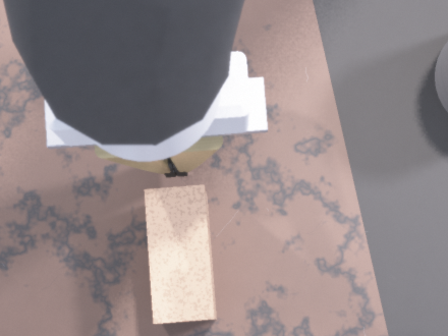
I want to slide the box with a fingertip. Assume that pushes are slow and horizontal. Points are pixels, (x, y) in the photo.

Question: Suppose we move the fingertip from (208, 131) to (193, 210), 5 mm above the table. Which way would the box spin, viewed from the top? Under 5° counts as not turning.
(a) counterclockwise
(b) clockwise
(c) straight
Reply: c
